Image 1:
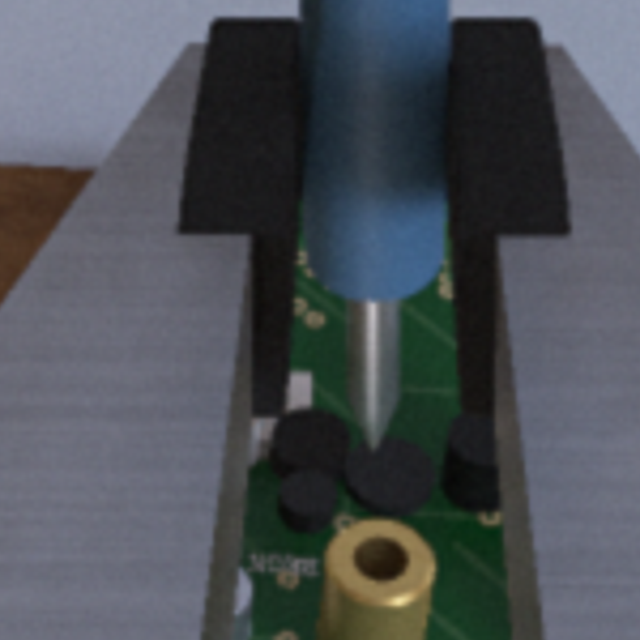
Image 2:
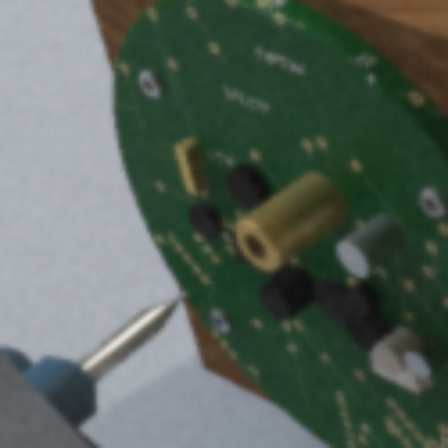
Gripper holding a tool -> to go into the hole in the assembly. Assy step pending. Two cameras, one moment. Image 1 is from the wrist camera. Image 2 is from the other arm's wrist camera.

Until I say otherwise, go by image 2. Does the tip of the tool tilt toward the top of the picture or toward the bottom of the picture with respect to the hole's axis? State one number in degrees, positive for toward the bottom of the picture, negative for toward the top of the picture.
-3
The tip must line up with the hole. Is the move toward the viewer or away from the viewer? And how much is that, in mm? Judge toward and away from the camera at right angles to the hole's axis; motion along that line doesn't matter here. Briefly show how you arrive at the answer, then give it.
Image 2: tip at (179, 298), hole at (255, 247)
Image 1: tip at (373, 446), hole at (380, 559)
Let g be the gap along the axis, d the offset away from image 2's camera, and s the offset downward in image 2
s ≈ -0.2 mm
In image 2 it looks 12.4 mm out along the axis: 0.88 g + 0.48 d = 12.4
In image 1 it looks -1.7 mm across the axis (right is positive): 0.68 d - 0.73 s = -1.7
Solving: g = 15.6 mm, d = -2.7 mm
Answer: 2.7 mm away
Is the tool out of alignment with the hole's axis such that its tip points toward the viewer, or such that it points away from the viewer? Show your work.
Tip at (179, 298)
20 mm back along its center line: (72, 383)
If it were straight, that would be at (64, 379)
The difference has a component of 3.7 px toward the viewer
At about 2.9 px/mm, that's 3.7 / 2.9 = 1.3 mm
Its rear end leans asin(1.3 / 20) = 4° that way, so its tip points away from the viewer
Answer: Away
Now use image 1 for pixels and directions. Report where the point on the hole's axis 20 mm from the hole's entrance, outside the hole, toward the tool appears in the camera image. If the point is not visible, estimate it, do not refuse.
(404, 388)
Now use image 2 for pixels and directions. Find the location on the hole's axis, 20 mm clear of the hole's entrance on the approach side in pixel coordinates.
(149, 321)
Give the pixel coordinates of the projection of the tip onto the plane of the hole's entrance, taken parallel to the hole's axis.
(262, 240)
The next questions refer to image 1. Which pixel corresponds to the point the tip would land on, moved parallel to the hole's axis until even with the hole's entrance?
(356, 577)
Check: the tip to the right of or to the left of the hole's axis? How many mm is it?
1.7 mm left
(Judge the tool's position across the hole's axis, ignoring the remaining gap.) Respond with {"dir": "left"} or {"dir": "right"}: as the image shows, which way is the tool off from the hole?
{"dir": "left"}
